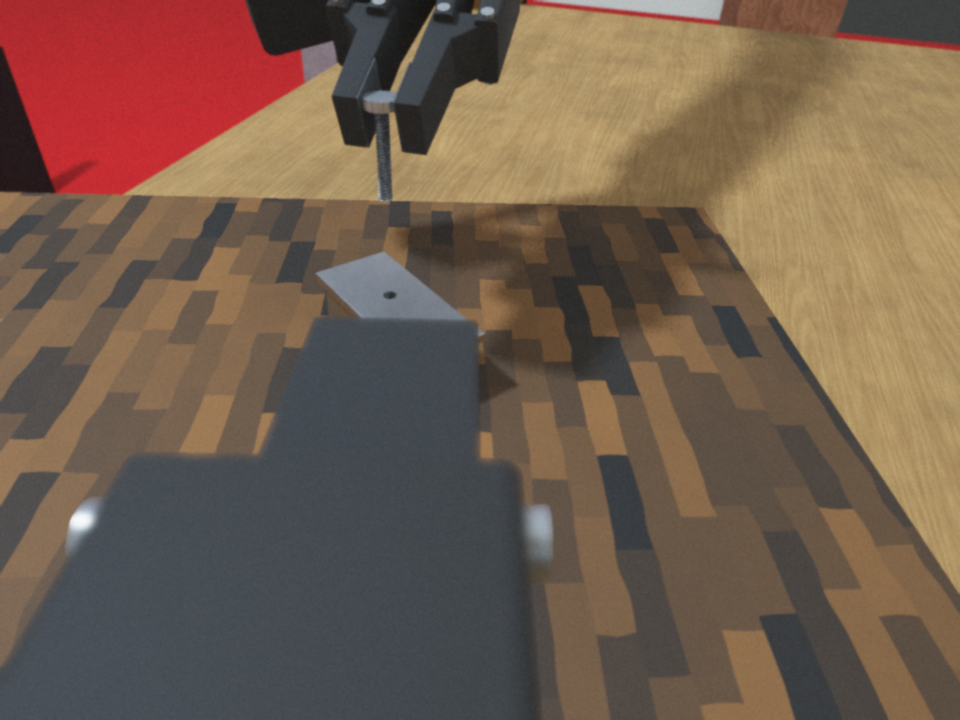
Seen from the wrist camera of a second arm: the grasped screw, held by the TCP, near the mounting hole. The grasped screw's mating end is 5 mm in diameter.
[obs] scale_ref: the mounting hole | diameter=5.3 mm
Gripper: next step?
It's lined up and straight, so push it straight in.
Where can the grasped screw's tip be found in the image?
(385,199)
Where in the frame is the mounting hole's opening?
(390,295)
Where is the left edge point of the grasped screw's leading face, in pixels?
(378,199)
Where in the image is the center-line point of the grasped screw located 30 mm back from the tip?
(381,112)
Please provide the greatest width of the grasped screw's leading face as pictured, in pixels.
14 px
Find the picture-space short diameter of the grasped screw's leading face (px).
6 px
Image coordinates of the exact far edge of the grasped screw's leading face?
(385,196)
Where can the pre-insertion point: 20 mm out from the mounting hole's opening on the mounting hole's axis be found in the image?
(387,249)
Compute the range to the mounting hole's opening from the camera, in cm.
26.7 cm
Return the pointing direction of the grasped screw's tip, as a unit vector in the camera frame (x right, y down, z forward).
[-0.04, 0.78, 0.62]
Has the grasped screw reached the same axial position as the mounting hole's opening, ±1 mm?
No
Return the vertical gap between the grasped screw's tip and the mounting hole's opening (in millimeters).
39.8 mm
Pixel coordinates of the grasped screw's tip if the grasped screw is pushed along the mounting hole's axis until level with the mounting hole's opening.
(389,295)
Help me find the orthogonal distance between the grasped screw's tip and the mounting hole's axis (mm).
0.0 mm
